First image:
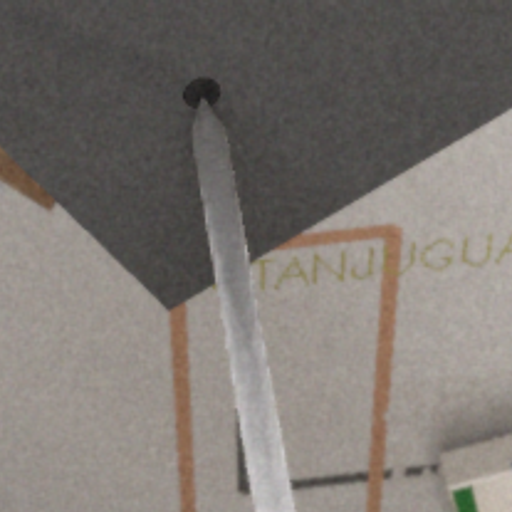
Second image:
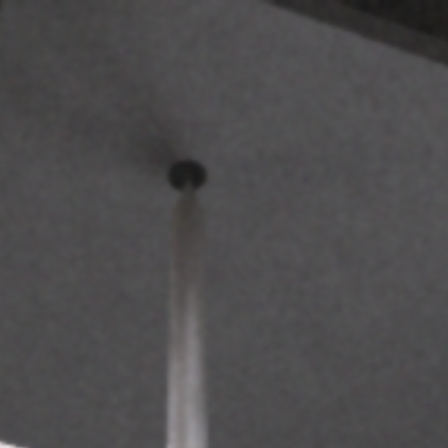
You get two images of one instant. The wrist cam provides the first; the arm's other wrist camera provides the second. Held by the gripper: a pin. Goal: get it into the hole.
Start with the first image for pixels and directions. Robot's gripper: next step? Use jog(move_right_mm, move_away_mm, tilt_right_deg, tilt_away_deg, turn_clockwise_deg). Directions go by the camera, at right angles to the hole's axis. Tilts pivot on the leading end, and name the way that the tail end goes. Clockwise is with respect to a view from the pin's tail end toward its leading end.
jog(0.0, 0.1, 0, 0, 0)
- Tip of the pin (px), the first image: [202, 99]
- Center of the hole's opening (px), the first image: [202, 93]
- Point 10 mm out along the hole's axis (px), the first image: [214, 164]
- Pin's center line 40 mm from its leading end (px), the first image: [257, 412]
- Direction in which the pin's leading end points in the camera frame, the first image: [-0.08, -0.83, 0.56]
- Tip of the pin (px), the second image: [188, 183]
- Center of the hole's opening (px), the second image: [187, 176]
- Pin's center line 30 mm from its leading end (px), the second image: [187, 421]
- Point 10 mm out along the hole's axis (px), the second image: [186, 249]
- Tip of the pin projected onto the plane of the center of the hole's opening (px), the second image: [188, 176]
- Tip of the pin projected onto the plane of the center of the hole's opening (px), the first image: [201, 92]
